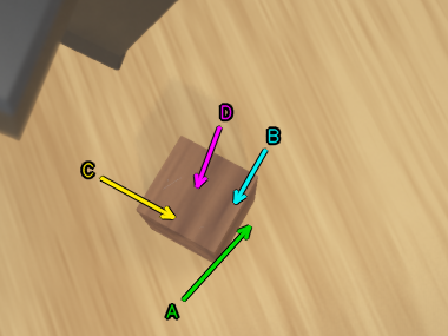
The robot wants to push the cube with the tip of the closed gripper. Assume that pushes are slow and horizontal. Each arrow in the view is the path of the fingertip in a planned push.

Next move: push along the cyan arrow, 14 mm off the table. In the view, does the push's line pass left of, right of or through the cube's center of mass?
Right of it

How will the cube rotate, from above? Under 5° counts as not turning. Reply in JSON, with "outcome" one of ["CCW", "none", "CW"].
{"outcome": "CW"}
